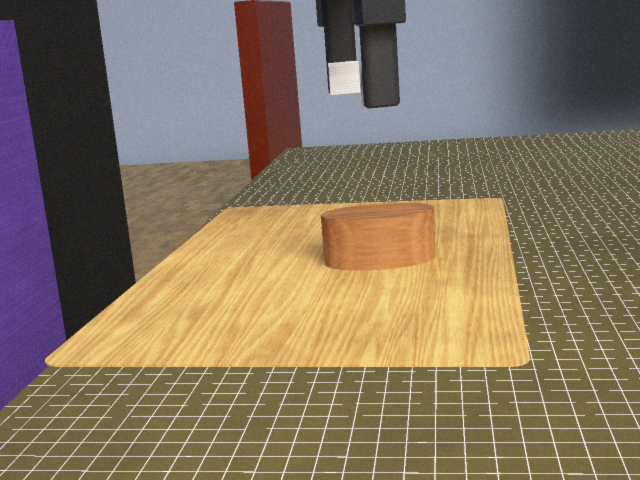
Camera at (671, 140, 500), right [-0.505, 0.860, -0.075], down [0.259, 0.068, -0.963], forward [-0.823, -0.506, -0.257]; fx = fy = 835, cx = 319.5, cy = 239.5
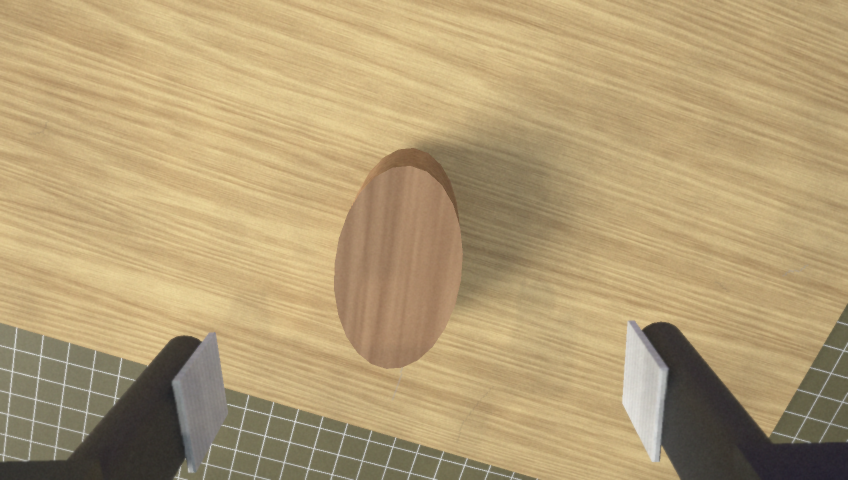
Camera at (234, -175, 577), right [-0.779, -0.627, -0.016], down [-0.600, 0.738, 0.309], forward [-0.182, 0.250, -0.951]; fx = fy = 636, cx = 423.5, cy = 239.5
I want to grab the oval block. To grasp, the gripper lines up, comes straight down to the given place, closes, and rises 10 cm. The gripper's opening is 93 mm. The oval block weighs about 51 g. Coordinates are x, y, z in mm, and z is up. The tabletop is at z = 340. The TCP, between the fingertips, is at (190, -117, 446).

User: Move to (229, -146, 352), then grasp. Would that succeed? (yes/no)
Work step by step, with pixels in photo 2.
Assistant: Open fingertips: (260, 117) and (525, 107)
Their height above the table: 12 mm
Way in: clear.
Between the pads: nothing. They close 4 mm to the side of it.
Answer: no

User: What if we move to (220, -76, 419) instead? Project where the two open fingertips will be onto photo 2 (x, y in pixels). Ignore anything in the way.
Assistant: (86, 362) and (415, 353)

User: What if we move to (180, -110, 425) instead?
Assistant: (266, 370) and (612, 361)

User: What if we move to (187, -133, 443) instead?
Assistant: (276, 327) and (680, 315)

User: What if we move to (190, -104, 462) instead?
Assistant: (167, 450) and (602, 440)
